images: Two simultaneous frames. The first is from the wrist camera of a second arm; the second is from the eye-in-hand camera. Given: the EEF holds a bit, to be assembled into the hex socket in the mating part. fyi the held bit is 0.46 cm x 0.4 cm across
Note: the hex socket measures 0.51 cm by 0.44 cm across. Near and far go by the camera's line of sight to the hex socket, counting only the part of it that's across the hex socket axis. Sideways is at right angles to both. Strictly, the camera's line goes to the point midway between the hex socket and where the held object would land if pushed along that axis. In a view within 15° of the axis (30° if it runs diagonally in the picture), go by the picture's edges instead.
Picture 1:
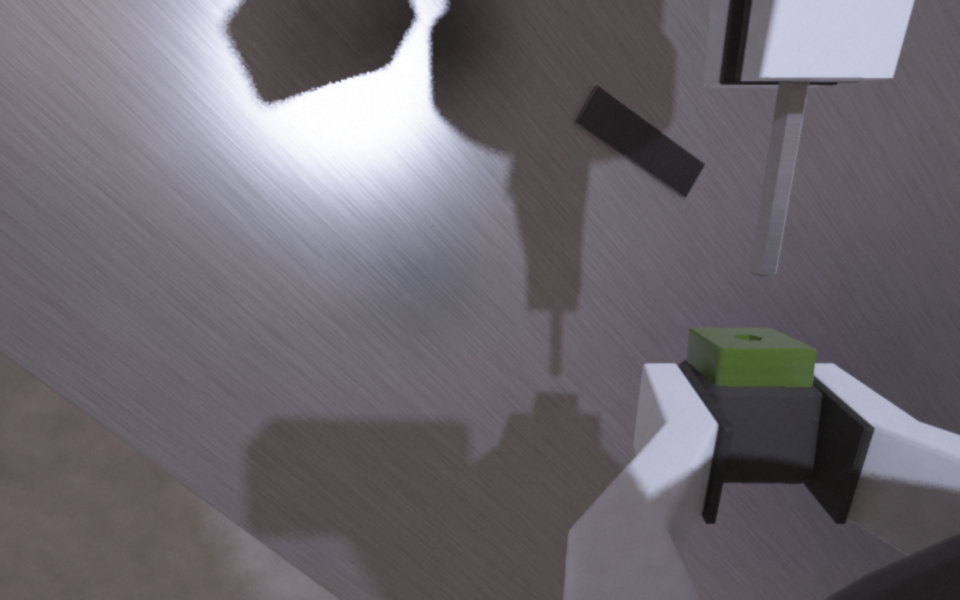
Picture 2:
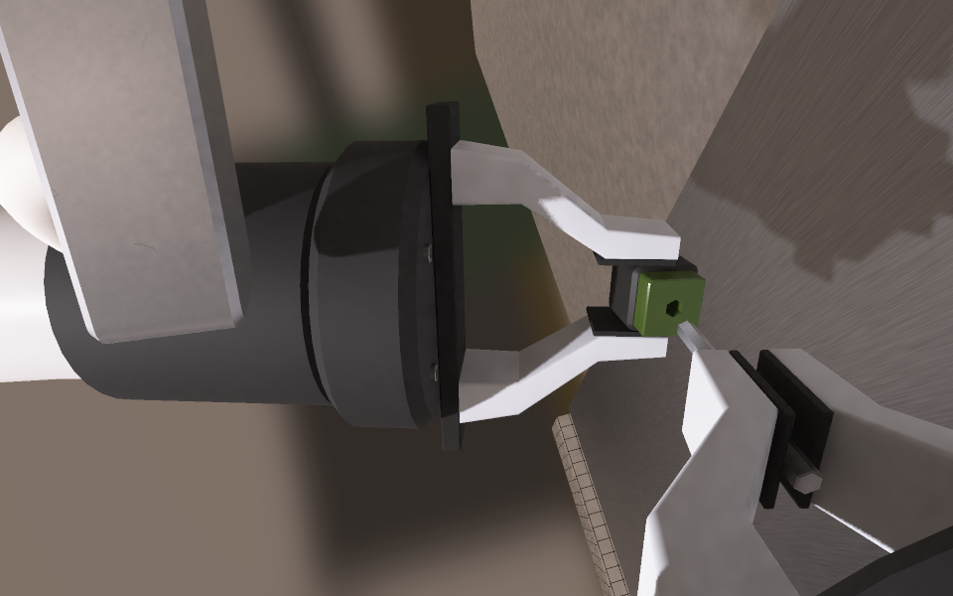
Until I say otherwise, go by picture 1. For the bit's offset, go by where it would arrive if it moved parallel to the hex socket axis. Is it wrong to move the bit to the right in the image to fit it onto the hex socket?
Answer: Yes

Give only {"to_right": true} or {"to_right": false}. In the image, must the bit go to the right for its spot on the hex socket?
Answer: {"to_right": false}

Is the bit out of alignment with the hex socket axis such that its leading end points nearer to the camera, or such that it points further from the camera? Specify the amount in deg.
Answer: Further, 6°

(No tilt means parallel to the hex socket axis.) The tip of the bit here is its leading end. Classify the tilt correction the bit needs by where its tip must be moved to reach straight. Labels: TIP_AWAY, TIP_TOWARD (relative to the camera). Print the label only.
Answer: TIP_TOWARD

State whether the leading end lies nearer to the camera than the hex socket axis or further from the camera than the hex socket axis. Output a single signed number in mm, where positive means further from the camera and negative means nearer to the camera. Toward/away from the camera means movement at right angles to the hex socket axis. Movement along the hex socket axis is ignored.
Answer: -2.4

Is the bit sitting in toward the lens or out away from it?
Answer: in

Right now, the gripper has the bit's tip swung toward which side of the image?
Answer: Left

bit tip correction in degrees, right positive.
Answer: 3

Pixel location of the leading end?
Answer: (762, 273)

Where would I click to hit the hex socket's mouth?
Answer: (748, 337)

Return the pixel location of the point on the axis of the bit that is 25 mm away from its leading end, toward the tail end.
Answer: (787, 120)

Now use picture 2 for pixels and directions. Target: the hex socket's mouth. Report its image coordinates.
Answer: (674, 308)

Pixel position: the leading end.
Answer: (685, 328)

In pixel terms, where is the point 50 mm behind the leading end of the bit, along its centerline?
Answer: (792, 462)

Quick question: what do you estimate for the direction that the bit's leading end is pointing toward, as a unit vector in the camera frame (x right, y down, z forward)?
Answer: [0.01, -0.38, 0.93]

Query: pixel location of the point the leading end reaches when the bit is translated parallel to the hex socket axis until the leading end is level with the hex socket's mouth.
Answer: (664, 309)

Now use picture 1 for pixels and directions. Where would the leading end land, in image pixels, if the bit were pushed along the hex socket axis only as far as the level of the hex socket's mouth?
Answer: (756, 341)

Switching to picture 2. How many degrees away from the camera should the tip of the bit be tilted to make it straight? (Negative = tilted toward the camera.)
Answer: -5°

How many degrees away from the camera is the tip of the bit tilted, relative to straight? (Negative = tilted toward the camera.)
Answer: 5°
